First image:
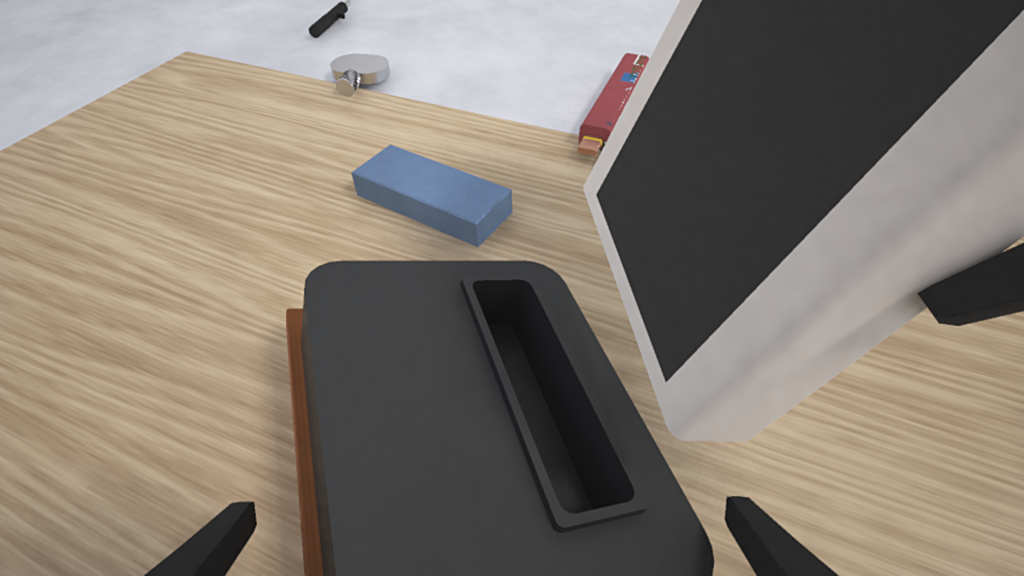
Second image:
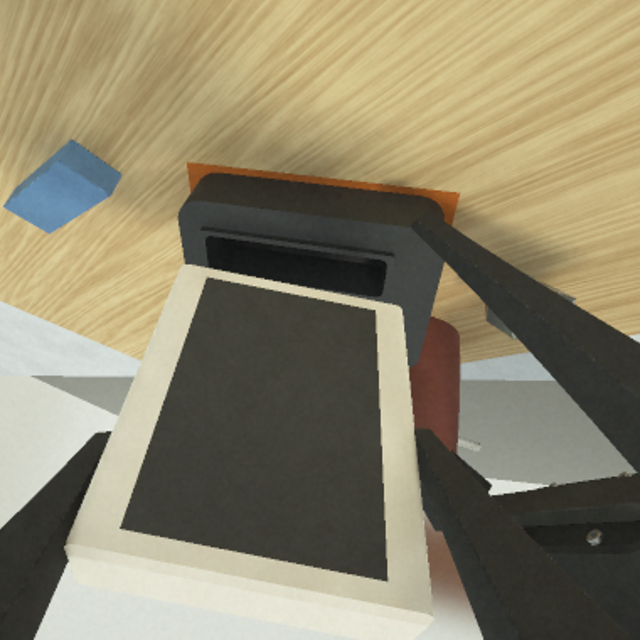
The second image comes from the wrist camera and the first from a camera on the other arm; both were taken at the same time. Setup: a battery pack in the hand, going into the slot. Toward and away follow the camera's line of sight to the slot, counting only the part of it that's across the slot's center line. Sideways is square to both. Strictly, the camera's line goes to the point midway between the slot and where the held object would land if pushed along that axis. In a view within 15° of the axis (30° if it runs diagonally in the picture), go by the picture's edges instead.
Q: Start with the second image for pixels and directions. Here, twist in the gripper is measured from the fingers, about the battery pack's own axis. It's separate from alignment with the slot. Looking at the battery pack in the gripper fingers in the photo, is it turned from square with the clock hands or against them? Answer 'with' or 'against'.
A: with

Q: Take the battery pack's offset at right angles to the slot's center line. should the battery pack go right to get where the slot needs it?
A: no

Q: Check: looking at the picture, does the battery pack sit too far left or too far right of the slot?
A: Too far right

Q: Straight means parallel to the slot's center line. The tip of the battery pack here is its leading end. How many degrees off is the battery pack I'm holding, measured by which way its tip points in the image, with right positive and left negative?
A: -6°

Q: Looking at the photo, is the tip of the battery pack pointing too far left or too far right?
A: It's pointing too far left.

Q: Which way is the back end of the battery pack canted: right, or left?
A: It's canted right.

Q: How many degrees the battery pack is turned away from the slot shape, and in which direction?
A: 9° clockwise

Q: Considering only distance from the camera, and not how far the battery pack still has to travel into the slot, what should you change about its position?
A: Move it farther from the camera

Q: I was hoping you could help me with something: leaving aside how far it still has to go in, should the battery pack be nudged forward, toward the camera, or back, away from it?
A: back
